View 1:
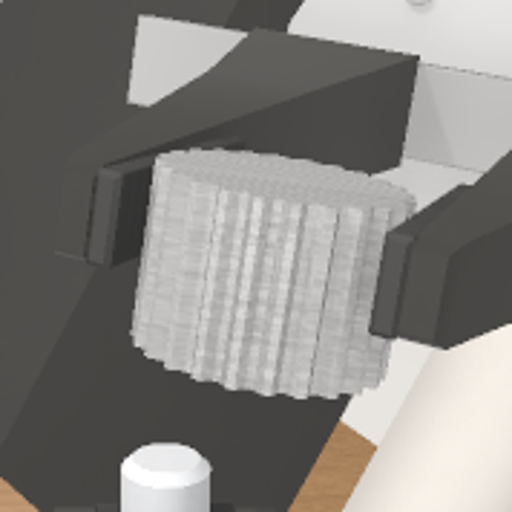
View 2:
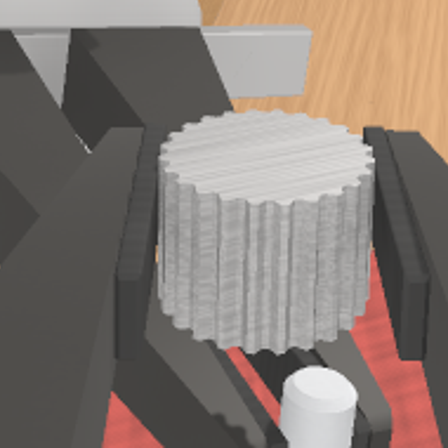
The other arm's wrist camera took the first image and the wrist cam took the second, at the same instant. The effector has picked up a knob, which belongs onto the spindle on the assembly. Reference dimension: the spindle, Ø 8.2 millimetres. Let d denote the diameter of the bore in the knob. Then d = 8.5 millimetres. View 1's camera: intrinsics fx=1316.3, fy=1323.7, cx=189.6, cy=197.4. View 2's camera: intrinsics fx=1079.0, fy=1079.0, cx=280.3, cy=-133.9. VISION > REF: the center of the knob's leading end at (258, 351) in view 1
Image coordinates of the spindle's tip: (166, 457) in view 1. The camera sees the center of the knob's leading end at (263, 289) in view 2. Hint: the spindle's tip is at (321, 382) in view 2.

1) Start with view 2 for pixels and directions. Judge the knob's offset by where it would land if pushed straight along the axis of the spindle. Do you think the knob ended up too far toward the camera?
Yes
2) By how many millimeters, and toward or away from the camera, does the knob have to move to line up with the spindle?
2.6 mm away from the camera.
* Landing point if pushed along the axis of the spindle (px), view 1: (253, 466)
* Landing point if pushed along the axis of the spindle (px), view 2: (251, 385)
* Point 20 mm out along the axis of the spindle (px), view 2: (343, 210)
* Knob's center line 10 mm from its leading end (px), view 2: (265, 203)
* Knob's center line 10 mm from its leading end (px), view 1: (275, 242)
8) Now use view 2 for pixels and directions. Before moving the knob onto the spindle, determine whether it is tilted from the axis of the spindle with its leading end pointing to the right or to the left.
Right
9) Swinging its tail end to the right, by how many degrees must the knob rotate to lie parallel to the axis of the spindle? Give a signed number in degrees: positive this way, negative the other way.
5
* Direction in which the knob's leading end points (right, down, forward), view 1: [-0.14, 0.97, 0.20]
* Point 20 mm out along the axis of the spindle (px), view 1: (171, 247)
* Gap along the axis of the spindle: 11.1 mm
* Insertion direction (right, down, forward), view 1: [-0.03, 0.97, 0.24]
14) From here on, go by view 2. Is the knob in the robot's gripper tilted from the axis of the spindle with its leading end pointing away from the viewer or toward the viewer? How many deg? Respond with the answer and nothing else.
5° away
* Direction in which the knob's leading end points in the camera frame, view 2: [-0.03, 0.98, 0.18]
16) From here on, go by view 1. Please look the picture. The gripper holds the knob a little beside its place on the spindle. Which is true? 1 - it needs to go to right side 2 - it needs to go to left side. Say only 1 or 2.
2
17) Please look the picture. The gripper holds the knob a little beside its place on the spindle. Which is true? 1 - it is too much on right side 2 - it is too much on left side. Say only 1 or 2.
1
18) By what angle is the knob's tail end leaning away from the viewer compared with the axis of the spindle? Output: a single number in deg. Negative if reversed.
3
